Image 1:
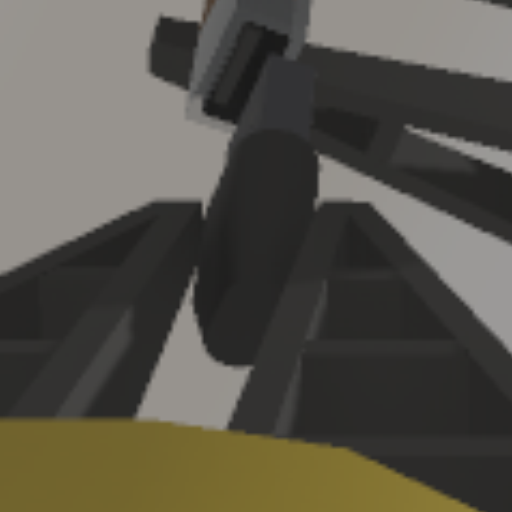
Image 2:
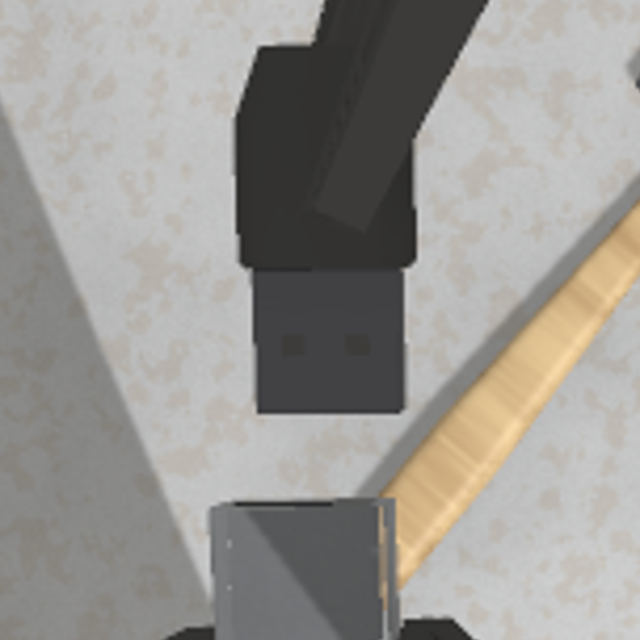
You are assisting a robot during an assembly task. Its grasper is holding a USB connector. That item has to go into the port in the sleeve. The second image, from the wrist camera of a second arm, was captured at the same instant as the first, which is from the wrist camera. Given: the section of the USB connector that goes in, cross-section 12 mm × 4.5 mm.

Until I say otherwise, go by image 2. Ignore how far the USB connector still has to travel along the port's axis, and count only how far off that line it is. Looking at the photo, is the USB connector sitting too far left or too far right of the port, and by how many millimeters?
Too far right, 3 mm
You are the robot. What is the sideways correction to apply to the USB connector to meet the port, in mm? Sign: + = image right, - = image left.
-3 mm
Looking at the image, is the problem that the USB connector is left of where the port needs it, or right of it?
It's right of it.
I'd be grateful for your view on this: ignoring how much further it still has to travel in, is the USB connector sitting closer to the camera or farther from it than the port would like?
closer
